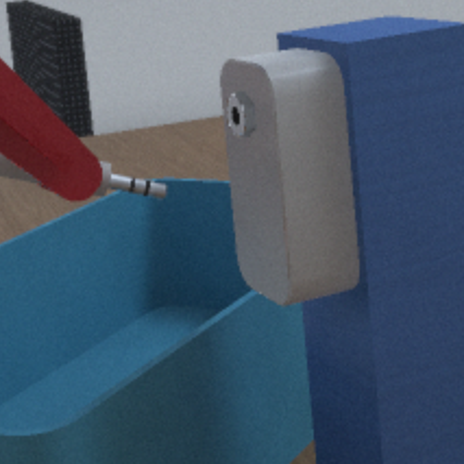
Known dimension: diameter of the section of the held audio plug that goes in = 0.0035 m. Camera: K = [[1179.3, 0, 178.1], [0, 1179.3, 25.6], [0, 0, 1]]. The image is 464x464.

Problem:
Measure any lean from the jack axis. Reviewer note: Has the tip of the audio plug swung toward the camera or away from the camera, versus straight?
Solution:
The tip has swung 9° toward the camera.
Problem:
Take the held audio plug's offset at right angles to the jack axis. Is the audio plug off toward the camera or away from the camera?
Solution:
away from the camera
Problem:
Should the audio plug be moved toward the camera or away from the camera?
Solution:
toward the camera
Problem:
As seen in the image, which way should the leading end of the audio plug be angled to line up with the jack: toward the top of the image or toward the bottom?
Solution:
top
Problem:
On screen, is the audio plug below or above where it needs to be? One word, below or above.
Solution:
below
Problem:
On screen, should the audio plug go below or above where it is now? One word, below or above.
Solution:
above
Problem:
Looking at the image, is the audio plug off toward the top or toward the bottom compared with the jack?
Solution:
It's off toward the bottom of the image.
